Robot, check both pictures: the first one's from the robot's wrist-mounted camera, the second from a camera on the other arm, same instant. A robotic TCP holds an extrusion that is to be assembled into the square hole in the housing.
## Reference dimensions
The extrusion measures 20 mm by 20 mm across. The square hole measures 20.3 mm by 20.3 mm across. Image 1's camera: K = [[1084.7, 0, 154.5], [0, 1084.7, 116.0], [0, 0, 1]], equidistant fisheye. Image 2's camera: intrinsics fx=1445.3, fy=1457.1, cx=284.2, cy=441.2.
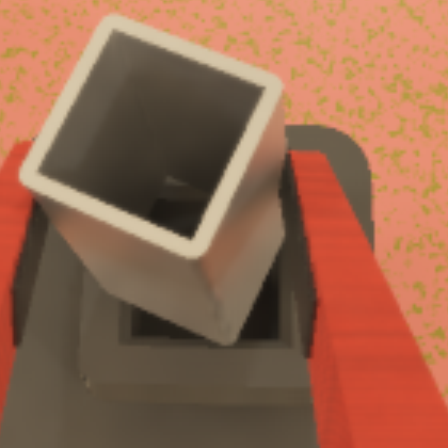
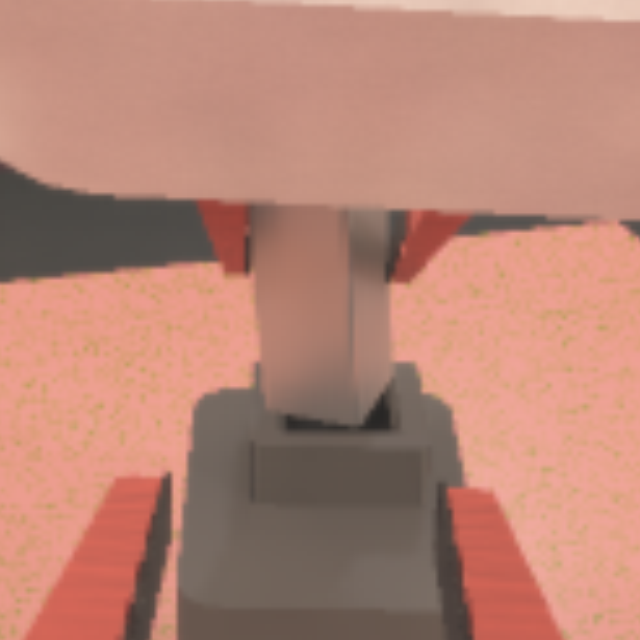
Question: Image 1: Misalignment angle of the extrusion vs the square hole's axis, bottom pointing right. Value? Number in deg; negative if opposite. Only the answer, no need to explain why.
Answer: 6
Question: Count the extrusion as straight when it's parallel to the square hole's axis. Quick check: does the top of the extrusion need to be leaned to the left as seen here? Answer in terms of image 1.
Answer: No.
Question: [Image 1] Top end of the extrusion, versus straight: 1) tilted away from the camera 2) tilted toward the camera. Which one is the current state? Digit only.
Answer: 2
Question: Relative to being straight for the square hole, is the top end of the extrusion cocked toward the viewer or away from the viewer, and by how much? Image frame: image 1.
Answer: Toward the viewer, 4°
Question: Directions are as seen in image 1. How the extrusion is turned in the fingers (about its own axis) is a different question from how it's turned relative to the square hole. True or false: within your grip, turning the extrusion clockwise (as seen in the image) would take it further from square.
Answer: True
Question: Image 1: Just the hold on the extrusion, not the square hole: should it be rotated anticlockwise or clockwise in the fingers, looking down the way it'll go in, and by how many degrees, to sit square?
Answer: Anticlockwise, 24°
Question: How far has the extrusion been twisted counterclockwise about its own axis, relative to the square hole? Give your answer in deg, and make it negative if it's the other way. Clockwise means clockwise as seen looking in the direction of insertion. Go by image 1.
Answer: -24
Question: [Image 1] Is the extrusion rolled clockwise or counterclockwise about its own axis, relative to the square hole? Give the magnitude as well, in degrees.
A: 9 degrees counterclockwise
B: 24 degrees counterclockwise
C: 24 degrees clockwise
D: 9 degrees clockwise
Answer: C
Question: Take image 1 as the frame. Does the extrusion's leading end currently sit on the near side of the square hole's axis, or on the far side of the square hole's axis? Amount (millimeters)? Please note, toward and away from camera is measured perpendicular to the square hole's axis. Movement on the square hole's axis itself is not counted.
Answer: far side, 1.0 mm
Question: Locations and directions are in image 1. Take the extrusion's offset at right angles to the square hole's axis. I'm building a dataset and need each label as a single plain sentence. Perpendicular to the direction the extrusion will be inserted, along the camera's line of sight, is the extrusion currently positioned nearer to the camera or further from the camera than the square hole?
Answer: It is positioned further from the camera.
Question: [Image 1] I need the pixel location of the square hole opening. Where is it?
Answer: (207, 264)
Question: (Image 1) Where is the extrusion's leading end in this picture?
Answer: (196, 253)
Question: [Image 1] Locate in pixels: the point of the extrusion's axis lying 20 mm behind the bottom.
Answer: (180, 209)
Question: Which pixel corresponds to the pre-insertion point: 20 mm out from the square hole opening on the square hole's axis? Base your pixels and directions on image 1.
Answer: (210, 213)
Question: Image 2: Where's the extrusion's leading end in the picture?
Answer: (330, 390)
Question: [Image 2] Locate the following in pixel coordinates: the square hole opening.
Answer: (338, 401)
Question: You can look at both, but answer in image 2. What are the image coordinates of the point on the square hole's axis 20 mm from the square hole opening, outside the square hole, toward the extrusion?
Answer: (342, 308)
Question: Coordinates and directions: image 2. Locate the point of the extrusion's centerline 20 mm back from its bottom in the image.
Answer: (323, 301)
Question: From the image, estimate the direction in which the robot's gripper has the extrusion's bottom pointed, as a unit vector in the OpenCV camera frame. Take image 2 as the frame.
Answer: [0.08, 0.81, 0.57]
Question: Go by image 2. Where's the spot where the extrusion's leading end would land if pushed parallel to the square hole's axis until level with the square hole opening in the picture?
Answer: (329, 398)
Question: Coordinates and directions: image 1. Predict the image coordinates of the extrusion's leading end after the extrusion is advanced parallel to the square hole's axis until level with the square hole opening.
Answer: (196, 257)
